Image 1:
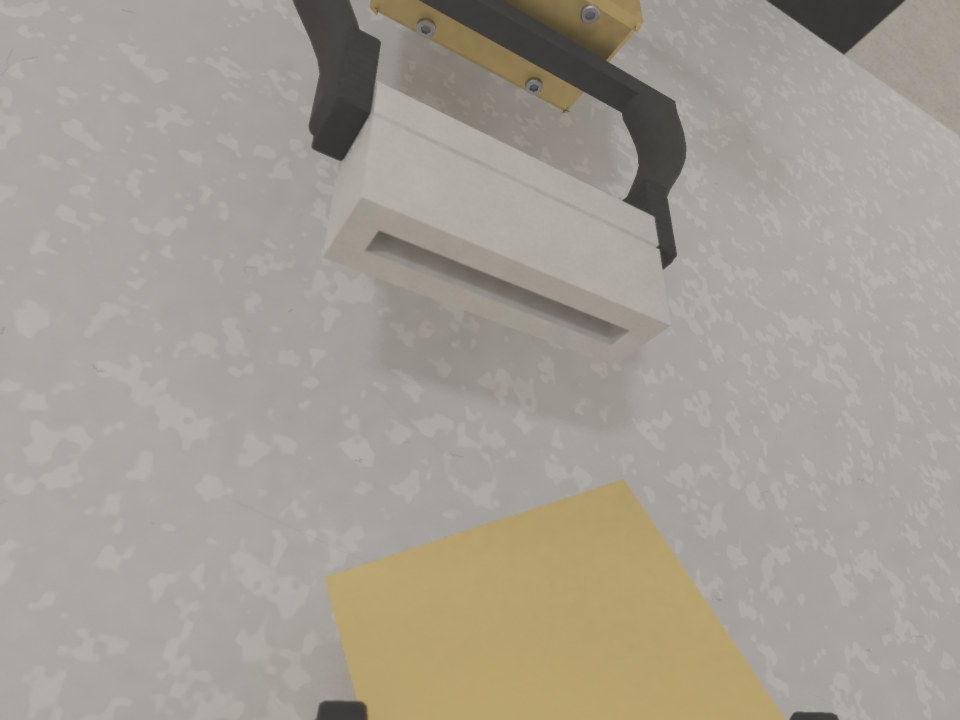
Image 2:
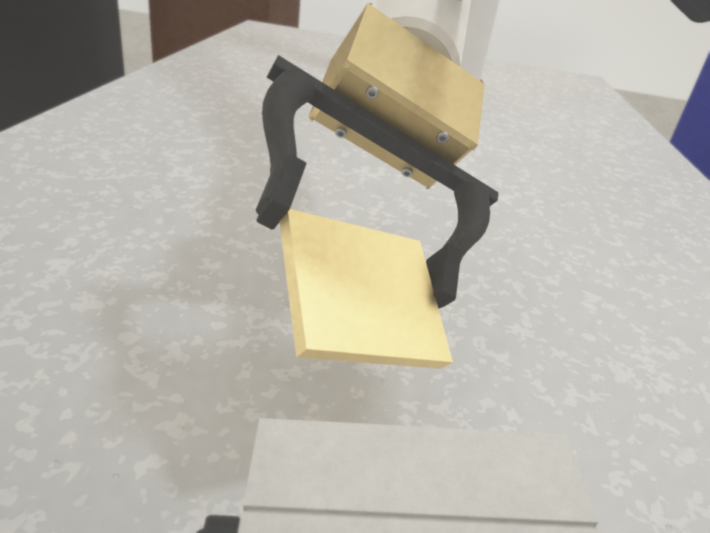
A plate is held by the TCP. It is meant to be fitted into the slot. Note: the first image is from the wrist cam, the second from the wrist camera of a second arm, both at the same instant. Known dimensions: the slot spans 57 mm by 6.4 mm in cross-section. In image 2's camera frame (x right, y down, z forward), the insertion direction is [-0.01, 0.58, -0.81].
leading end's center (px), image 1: [482, 534]
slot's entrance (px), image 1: [506, 293]
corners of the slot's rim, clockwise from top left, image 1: [378, 230], [630, 330], [610, 345], [364, 250]
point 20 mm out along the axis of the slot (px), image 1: [506, 380]
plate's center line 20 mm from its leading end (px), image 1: [527, 632]
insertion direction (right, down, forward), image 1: [0.02, -0.84, 0.55]
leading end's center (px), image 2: [380, 360]
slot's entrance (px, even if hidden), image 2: [409, 451]
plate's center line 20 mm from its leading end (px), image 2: [369, 303]
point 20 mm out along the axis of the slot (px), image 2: [404, 385]
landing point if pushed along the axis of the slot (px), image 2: [385, 486]
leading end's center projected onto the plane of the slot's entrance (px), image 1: [485, 336]
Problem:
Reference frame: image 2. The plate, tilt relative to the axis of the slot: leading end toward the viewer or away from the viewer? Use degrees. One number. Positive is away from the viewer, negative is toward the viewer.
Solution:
25.0
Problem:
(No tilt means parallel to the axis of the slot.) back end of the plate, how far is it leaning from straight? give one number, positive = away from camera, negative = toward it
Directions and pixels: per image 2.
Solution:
-25.0°
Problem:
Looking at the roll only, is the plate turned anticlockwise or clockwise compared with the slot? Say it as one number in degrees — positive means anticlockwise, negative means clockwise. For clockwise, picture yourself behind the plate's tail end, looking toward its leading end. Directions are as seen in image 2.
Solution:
28.4
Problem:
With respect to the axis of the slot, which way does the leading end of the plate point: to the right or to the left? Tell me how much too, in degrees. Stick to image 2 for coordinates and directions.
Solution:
8.4° right
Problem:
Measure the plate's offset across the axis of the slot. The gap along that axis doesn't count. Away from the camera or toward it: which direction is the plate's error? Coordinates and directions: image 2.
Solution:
Away from the camera.
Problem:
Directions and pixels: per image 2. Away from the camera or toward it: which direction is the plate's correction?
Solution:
Toward the camera.
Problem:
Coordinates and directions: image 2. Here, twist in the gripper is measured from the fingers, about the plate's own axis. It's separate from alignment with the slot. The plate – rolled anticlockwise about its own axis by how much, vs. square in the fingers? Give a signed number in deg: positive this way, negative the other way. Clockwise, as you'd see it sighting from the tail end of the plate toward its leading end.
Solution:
3.0
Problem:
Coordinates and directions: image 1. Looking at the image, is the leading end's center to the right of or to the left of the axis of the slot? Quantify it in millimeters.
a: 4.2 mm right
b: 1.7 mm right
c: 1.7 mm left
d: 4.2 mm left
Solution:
d
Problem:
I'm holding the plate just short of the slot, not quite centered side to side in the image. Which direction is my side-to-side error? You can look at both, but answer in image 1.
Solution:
Leftward.
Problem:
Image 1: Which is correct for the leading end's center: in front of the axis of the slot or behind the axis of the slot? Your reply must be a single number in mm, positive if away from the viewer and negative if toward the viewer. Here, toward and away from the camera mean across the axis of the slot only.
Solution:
14.6
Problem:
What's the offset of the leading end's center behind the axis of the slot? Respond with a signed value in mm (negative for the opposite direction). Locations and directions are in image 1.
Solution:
14.6
